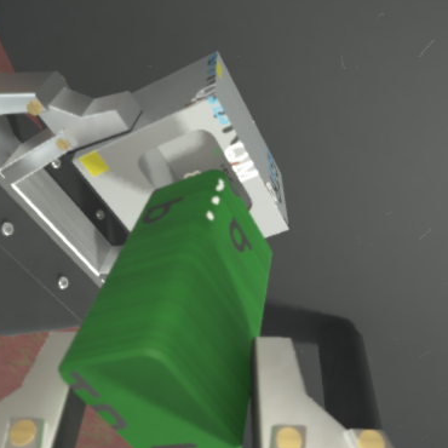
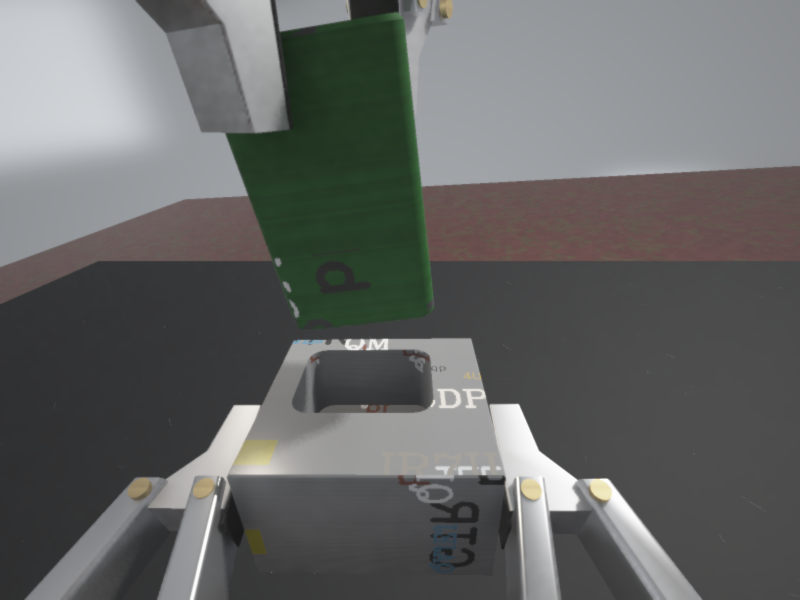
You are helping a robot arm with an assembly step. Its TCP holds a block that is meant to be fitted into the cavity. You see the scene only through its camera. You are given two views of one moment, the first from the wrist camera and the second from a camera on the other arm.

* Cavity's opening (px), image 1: (196, 184)
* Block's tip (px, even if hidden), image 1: (212, 224)
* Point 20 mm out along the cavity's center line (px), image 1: (193, 221)
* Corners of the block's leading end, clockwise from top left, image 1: (150, 192), (221, 167), (272, 255), (205, 272)
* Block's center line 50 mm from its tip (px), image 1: (168, 360)
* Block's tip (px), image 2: (366, 296)
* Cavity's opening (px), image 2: (365, 377)
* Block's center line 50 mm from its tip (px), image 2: (323, 105)
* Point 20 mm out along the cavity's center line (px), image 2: (361, 319)
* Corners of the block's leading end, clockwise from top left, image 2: (314, 280), (425, 267), (431, 316), (297, 331)
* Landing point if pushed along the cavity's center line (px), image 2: (371, 364)
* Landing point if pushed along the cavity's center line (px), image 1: (214, 180)
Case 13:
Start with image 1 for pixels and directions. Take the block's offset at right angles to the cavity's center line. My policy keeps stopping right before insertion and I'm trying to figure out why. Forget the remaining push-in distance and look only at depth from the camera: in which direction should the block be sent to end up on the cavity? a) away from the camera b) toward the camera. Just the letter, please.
a
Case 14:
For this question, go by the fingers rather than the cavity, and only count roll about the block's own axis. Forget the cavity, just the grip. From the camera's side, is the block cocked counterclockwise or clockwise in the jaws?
counterclockwise
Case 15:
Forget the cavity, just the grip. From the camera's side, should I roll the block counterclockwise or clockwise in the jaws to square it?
clockwise
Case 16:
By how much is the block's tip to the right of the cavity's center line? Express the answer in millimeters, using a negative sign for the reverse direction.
6.2
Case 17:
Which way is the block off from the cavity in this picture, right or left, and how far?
Right, 6.2 mm
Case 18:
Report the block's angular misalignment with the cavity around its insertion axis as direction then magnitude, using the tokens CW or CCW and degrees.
CCW 2
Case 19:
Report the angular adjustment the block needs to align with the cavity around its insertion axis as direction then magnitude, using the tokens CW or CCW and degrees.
CW 2
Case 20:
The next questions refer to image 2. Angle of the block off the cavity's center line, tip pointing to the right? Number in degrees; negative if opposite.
7
